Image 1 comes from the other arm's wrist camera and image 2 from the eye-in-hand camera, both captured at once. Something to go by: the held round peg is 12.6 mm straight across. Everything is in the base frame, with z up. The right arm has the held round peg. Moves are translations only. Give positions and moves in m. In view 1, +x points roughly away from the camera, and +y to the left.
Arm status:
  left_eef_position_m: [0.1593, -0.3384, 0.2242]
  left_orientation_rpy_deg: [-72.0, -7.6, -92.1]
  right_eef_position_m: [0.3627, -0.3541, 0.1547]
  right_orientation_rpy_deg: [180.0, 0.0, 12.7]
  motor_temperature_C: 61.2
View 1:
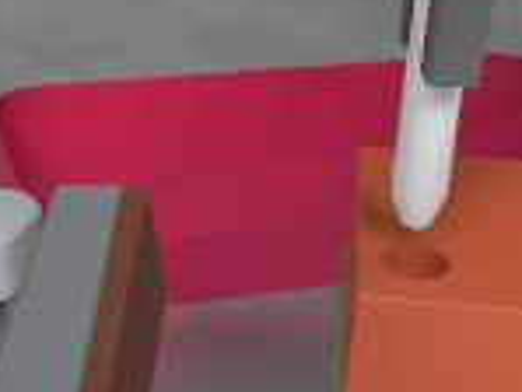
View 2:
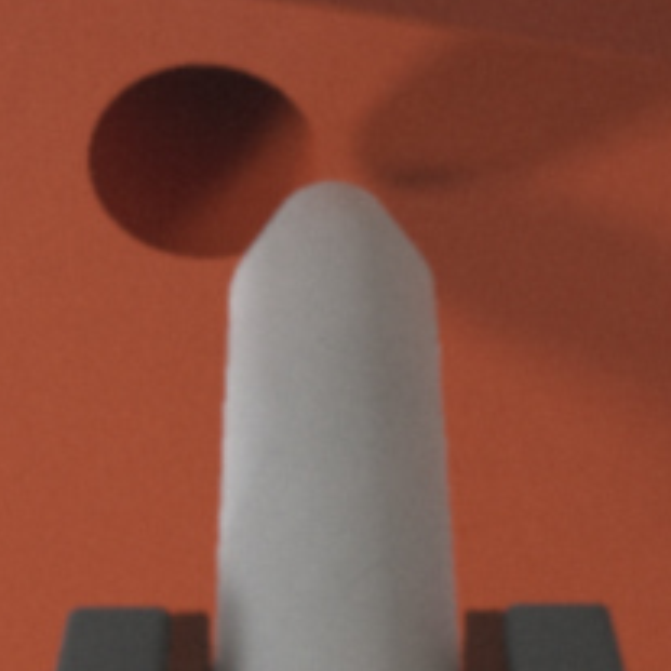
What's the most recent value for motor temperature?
61.2 C
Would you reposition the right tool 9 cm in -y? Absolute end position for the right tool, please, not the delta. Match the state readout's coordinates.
[0.3627, -0.4441, 0.1547]
